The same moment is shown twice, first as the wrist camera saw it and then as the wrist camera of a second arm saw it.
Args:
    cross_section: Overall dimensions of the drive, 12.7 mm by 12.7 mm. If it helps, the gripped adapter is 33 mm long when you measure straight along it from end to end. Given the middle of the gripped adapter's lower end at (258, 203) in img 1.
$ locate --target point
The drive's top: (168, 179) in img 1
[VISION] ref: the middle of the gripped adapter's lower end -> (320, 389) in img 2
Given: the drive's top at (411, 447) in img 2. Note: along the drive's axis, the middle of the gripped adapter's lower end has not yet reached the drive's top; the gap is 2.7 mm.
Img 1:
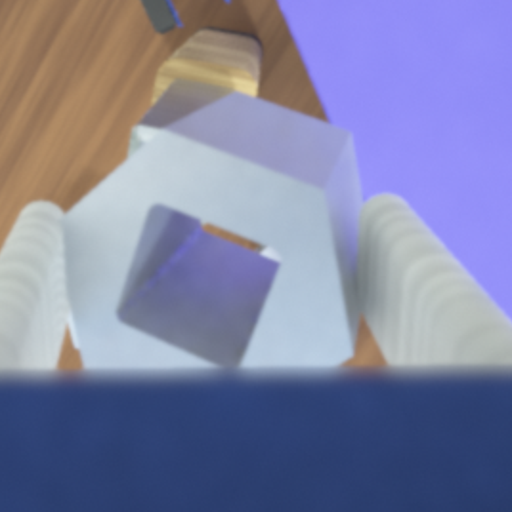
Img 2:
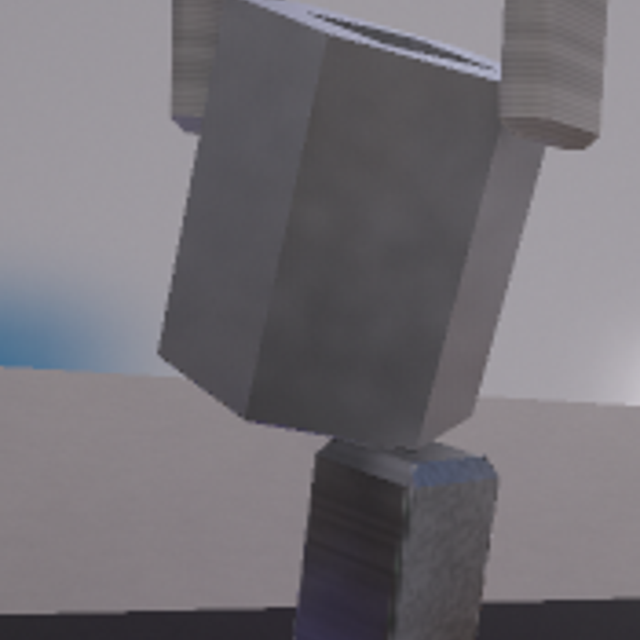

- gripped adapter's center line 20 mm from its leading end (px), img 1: (225, 246)
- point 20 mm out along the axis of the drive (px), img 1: (145, 225)
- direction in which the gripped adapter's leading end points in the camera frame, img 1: [0.33, -0.21, 0.92]
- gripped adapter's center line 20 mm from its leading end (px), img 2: (367, 188)
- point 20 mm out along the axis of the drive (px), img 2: (440, 230)
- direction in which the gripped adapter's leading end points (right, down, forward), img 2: [-0.28, 0.90, 0.33]
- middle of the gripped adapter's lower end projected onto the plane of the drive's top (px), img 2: (316, 416)
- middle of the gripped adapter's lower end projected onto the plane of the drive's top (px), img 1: (259, 198)
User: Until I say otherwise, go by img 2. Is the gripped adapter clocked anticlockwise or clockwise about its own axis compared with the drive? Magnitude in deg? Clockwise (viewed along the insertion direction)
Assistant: clockwise, 7°
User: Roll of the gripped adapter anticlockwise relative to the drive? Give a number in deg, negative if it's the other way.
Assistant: -7
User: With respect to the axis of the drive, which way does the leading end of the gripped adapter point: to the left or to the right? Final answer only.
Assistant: left
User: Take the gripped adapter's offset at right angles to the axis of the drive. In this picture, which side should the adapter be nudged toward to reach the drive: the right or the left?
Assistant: It should be nudged toward the right.
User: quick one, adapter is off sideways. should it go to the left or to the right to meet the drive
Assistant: to the right
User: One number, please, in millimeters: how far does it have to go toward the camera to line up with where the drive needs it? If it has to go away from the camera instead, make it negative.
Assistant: +9 mm
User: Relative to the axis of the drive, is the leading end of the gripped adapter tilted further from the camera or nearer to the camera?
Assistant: further
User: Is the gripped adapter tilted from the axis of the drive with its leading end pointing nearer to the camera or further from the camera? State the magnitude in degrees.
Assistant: further, 7°
